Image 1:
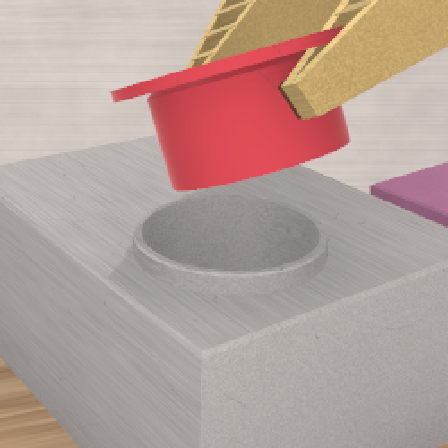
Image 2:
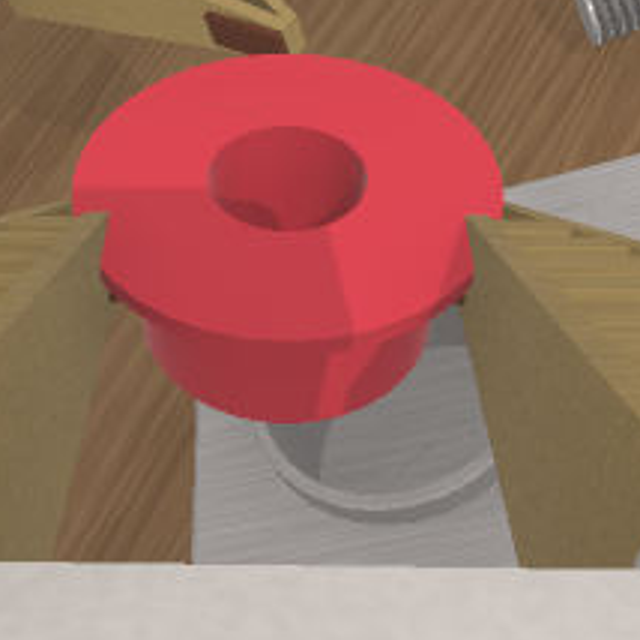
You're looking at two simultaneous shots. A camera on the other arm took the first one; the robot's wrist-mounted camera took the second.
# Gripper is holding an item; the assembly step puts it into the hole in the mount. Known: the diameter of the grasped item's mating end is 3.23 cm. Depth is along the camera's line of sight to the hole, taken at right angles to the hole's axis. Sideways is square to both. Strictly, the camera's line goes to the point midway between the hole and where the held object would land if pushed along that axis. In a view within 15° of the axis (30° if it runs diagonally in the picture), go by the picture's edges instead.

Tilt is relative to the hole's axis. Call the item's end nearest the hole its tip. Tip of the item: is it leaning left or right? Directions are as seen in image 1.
Right.
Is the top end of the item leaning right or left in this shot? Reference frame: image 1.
Left.
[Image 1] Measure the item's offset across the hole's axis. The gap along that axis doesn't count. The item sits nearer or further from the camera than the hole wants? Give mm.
Nearer, 6 mm.
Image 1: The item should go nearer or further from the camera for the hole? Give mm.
Further, 6 mm.
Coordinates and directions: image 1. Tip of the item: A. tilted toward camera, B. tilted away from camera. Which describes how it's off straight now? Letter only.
A
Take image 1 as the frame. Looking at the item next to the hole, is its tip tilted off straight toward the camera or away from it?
Its tip is tilted off toward the camera.
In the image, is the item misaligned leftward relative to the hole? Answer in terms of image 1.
No
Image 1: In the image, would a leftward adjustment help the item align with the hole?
Yes
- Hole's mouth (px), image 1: (230, 230)
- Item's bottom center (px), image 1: (260, 163)
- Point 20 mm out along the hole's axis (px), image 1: (233, 129)
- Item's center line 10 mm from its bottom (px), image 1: (245, 108)
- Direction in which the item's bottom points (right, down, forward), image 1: [0.27, 0.95, 0.14]
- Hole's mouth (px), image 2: (389, 361)
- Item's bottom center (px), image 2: (286, 304)
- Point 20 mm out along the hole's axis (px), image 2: (337, 263)
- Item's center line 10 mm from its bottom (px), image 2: (286, 240)
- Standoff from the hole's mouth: 16 mm
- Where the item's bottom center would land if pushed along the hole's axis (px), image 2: (330, 377)
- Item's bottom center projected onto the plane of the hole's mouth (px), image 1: (257, 244)
